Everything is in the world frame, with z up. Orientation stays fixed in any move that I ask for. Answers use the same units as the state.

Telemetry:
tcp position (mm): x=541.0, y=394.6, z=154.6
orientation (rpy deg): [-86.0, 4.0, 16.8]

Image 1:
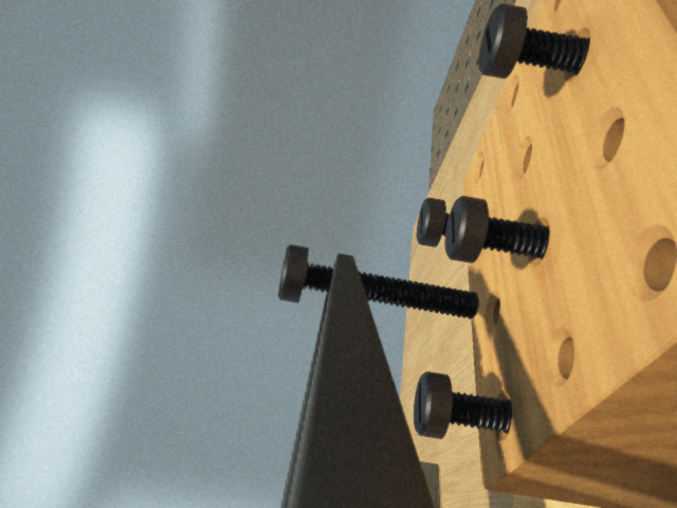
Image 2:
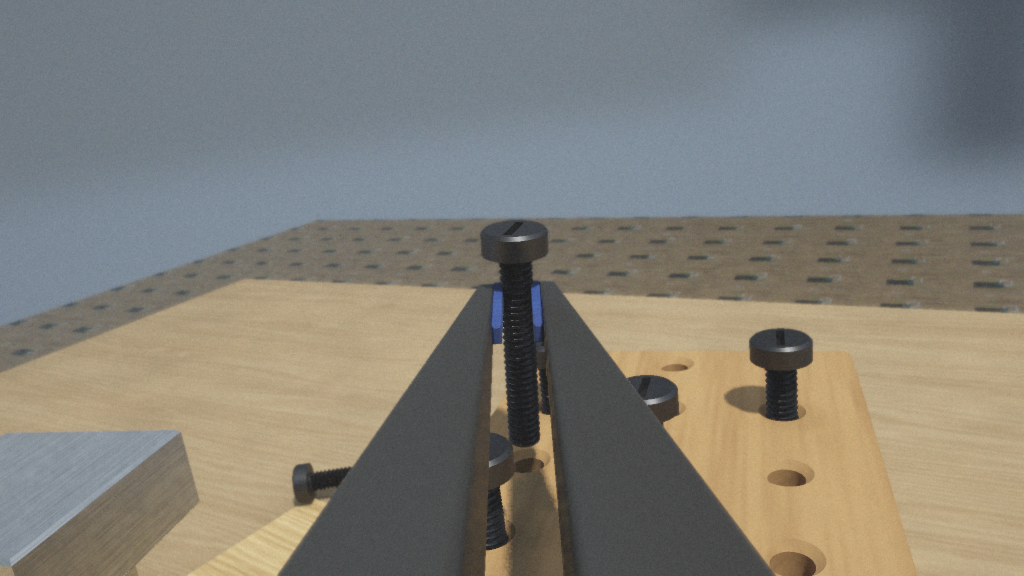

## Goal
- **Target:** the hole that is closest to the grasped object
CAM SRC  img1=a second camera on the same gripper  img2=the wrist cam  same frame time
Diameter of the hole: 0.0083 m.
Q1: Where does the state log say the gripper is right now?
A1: x=541.0, y=394.6, z=154.6

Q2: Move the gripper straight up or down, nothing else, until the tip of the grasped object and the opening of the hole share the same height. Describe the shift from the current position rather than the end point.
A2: x=0.0, y=0.0, z=-5.2

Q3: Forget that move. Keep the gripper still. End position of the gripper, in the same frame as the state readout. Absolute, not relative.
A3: x=541.0, y=394.6, z=154.6
